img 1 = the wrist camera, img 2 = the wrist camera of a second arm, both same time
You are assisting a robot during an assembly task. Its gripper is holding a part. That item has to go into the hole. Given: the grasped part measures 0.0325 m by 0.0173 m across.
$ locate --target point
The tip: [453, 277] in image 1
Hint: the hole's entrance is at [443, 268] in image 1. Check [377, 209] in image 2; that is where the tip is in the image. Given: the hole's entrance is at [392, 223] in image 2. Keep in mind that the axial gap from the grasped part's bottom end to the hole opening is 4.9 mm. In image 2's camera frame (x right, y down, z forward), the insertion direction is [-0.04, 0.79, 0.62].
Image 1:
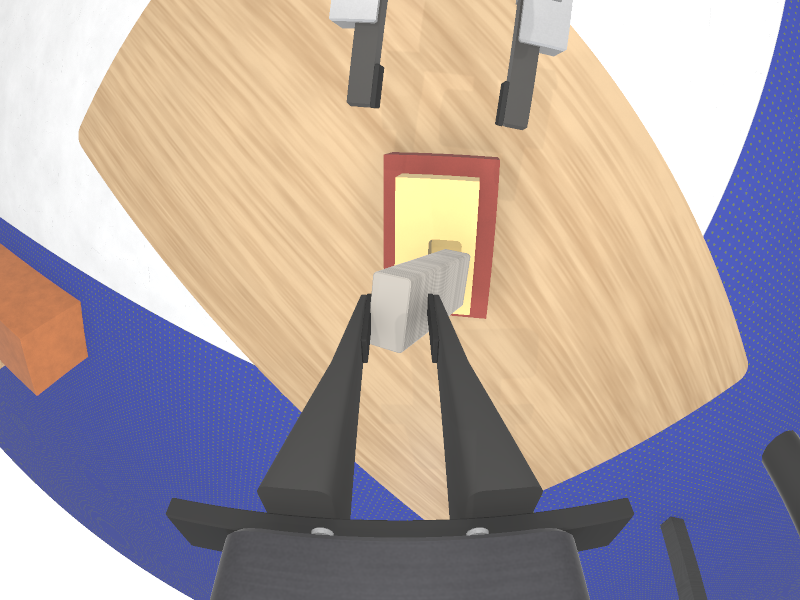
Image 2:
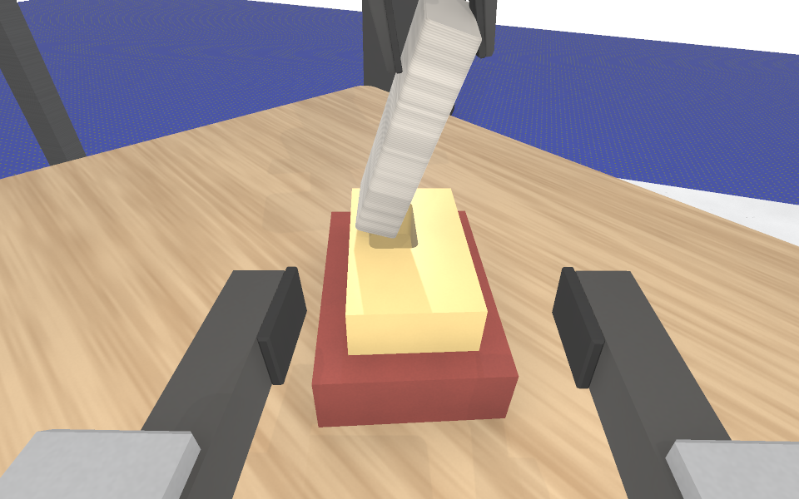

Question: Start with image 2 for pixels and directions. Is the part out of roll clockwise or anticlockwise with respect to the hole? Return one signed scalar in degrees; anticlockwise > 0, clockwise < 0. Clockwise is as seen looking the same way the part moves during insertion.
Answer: -3

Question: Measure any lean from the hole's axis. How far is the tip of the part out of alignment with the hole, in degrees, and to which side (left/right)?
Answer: 16 degrees, left

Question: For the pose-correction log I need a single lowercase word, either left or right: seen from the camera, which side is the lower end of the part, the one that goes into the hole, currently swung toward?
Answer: left

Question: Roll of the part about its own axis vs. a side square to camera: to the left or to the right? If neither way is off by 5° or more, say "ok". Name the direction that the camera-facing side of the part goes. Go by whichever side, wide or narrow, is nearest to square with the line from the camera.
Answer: right

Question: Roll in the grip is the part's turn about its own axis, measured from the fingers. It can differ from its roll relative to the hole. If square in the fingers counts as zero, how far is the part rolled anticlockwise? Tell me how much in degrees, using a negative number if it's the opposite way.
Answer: -7

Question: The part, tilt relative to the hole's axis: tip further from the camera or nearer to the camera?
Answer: further

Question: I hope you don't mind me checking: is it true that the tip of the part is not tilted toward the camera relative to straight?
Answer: Yes

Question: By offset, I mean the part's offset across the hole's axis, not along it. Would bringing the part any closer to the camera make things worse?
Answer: No

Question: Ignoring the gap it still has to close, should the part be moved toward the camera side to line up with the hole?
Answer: Yes
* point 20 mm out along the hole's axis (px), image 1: [440, 279]
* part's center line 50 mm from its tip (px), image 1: [419, 295]
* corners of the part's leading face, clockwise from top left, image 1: [444, 249], [470, 254], [462, 305], [437, 299]
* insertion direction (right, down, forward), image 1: [0.19, -0.41, 0.89]
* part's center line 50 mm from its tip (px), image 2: [415, 106]
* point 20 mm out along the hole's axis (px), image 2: [393, 182]
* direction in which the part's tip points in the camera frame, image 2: [-0.32, 0.66, 0.68]
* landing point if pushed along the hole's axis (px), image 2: [377, 218]
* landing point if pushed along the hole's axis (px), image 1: [453, 274]

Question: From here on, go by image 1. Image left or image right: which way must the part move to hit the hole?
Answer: Image left
